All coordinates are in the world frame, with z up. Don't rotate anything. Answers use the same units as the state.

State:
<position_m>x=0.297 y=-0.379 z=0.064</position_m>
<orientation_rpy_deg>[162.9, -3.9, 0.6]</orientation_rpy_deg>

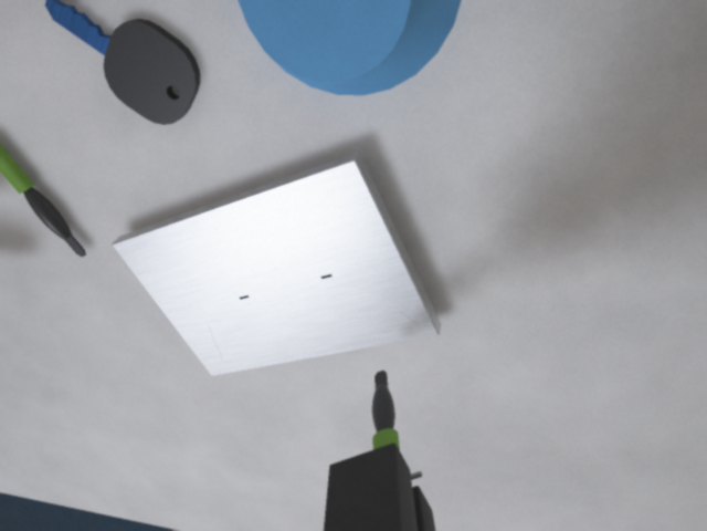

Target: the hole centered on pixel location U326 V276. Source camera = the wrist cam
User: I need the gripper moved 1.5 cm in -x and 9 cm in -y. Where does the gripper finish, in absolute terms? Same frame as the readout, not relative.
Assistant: x=0.282 y=-0.469 z=0.064
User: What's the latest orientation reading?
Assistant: [162.9, -3.9, 0.6]
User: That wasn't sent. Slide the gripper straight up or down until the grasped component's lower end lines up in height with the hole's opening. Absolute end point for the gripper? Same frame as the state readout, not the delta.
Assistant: x=0.297 y=-0.379 z=0.052
